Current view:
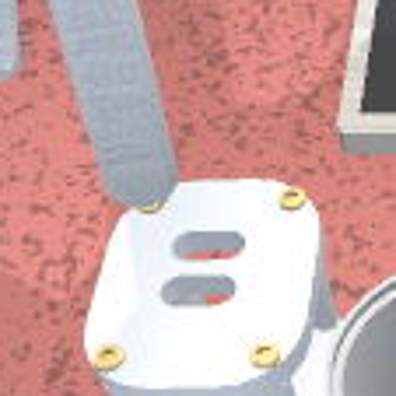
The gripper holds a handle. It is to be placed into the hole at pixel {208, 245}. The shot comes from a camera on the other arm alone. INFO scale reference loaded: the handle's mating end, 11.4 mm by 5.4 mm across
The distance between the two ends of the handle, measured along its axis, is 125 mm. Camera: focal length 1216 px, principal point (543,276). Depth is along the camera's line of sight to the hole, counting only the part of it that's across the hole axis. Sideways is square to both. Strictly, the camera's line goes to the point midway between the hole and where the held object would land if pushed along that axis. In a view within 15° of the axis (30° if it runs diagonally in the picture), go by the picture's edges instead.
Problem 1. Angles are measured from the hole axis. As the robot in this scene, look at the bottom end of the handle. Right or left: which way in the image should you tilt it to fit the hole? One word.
right
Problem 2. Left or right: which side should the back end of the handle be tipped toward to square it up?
Left
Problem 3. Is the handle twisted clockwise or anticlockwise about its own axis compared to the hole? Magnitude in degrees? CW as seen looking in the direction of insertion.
16° anticlockwise
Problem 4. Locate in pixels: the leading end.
(146,199)
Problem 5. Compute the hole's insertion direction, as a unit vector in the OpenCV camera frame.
[0.03, 0.63, 0.78]
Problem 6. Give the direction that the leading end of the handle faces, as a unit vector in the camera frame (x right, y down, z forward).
[-0.07, 0.63, 0.78]
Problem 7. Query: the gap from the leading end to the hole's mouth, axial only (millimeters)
12.4
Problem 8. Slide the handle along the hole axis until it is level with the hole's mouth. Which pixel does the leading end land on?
(167,249)
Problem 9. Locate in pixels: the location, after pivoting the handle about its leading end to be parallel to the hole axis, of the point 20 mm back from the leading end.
(109,108)
